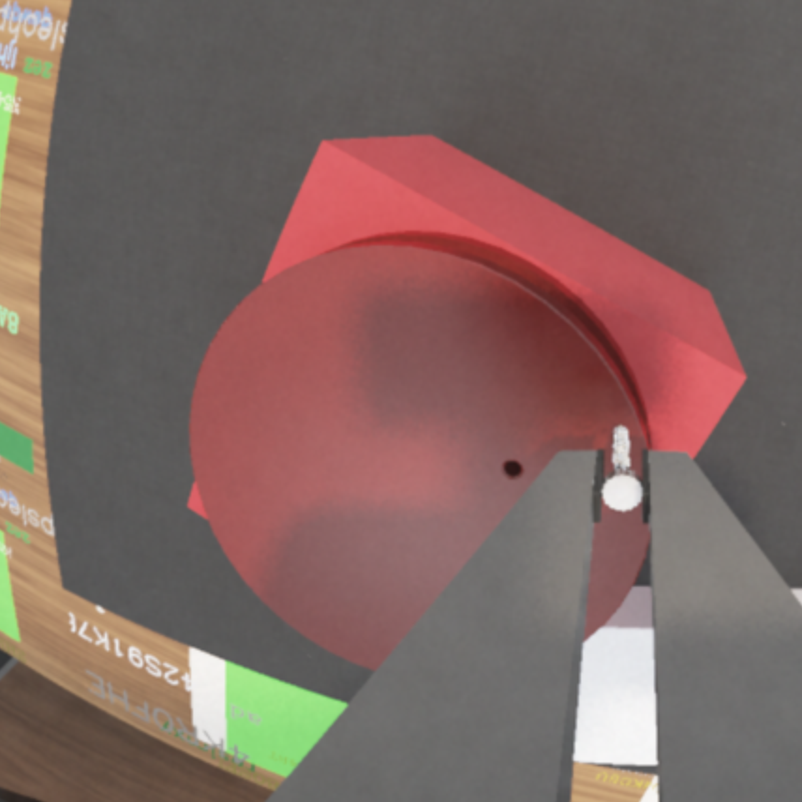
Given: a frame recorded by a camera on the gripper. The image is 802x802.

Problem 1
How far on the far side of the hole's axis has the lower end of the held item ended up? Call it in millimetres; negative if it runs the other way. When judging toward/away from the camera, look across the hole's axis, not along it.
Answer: -18

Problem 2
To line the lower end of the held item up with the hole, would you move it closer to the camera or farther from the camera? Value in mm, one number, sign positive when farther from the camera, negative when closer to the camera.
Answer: 18

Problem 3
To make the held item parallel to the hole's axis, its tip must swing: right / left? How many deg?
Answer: Right, 2 deg

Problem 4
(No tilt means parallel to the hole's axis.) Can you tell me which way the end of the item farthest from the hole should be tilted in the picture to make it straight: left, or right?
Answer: Left

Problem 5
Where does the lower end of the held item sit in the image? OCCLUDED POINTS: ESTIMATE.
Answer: (620, 432)

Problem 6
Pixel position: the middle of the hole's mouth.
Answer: (512, 469)

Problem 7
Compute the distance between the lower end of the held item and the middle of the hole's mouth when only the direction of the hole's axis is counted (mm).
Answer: 7 mm

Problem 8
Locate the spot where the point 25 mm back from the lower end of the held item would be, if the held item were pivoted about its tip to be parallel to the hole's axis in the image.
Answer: (617, 486)

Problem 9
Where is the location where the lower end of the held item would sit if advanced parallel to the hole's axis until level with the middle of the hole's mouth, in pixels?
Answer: (621, 420)
